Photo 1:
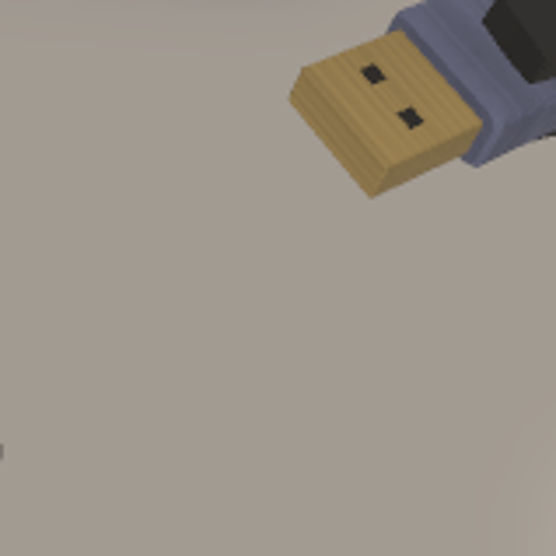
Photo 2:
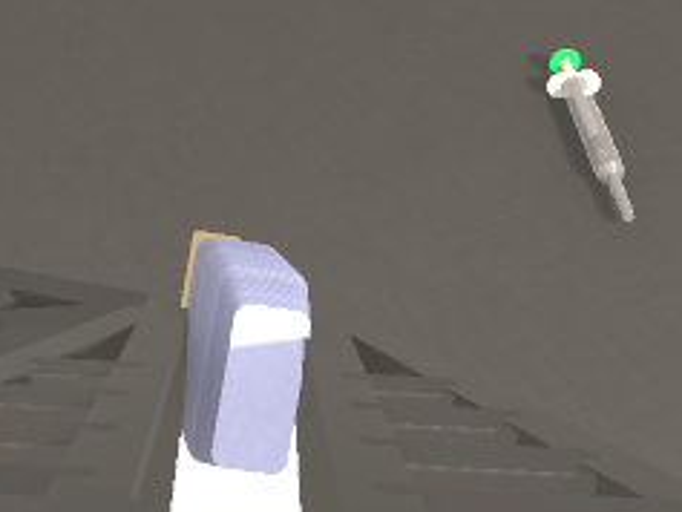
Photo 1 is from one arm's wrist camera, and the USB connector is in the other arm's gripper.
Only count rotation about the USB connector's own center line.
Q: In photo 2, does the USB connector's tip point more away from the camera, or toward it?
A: away
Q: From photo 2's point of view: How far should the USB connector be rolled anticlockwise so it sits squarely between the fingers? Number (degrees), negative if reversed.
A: 8
